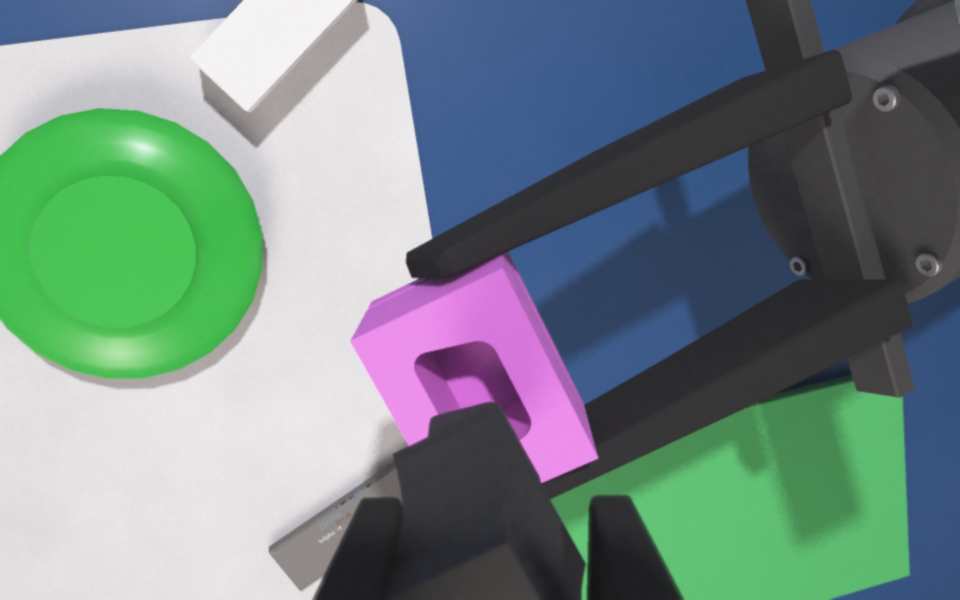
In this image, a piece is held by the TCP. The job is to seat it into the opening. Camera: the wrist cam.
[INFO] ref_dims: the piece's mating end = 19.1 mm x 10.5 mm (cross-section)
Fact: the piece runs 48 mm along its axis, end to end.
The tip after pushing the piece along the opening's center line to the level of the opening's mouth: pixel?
x=489, y=426

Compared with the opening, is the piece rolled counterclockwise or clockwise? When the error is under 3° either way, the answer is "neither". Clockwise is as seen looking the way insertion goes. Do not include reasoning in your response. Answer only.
neither

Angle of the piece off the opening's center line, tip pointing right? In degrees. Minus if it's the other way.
-2

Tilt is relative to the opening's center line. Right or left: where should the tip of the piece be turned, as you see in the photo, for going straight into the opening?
right

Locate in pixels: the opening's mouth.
x=476, y=400

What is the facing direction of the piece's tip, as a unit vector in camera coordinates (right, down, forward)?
[-0.01, -0.25, 0.97]

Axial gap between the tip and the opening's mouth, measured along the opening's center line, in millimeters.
9.9 mm

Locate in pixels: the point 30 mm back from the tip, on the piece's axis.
x=494, y=571

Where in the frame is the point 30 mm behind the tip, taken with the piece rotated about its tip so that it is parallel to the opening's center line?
x=486, y=576

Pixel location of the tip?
x=488, y=454

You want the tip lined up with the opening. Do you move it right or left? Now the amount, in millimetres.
left, 2.2 mm

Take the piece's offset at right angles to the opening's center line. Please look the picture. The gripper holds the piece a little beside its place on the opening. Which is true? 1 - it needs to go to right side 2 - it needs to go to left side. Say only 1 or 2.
2

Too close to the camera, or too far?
Too far.

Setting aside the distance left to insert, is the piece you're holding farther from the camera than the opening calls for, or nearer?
Farther

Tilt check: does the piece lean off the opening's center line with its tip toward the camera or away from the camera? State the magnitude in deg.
away, 1°
